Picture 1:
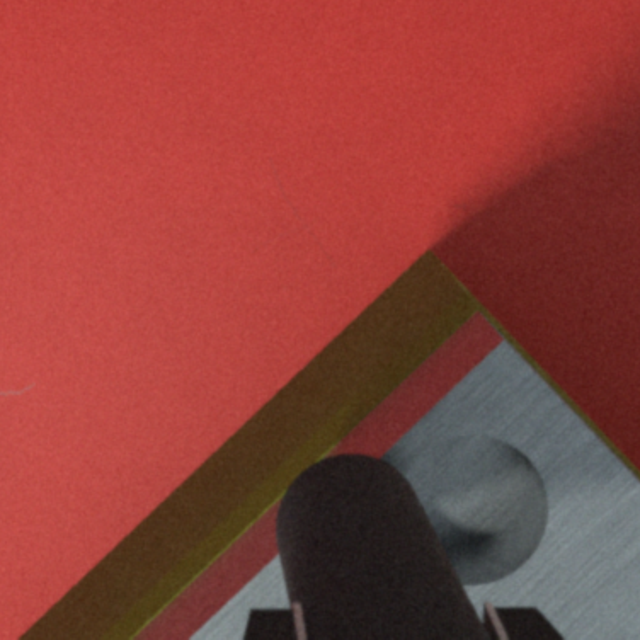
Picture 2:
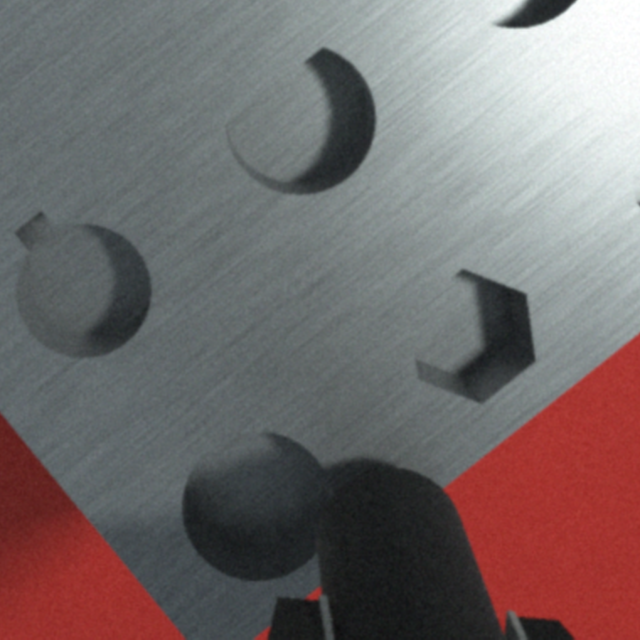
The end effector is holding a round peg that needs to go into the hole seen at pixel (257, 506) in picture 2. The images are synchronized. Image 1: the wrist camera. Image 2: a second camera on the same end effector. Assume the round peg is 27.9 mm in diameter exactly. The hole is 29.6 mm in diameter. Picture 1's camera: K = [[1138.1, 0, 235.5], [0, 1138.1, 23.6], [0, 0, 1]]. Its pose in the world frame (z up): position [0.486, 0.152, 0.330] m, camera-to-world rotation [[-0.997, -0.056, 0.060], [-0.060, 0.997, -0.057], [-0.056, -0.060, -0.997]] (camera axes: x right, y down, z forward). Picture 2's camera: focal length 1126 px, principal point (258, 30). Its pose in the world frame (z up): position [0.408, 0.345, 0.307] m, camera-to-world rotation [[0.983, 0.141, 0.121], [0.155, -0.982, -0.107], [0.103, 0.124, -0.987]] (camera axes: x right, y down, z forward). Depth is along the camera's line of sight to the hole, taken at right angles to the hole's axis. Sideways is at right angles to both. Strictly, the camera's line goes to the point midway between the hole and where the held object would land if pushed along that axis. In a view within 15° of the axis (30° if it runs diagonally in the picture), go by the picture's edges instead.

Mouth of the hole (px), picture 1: (472, 510)
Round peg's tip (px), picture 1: (349, 527)
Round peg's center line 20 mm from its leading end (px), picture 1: (369, 582)
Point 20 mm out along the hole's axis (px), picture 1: (499, 561)
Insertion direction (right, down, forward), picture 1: [-0.03, -0.03, 1.00]
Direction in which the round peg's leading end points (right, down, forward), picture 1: [-0.07, -0.03, 1.00]
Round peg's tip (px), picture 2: (390, 540)
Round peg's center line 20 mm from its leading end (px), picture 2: (402, 596)
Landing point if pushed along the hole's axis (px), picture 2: (384, 520)
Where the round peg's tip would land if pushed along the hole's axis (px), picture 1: (344, 507)
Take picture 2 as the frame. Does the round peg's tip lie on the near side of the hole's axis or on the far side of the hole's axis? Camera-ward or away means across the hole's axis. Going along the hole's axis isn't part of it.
Far side
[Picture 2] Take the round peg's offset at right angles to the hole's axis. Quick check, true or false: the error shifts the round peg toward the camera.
False
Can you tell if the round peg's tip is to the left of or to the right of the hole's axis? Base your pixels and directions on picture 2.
Right
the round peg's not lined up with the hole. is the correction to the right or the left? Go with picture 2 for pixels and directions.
to the left
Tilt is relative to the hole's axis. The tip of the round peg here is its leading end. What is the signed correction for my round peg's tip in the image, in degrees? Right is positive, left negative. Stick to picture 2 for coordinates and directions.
-2°
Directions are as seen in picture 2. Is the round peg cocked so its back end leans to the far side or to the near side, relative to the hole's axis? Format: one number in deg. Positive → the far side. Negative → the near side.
-1
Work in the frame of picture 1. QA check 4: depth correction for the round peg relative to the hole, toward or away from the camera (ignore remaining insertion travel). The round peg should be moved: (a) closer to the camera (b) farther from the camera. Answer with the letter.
b
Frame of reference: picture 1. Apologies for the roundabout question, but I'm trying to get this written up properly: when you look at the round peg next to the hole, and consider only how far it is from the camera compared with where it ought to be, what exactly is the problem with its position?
It's too close to the camera
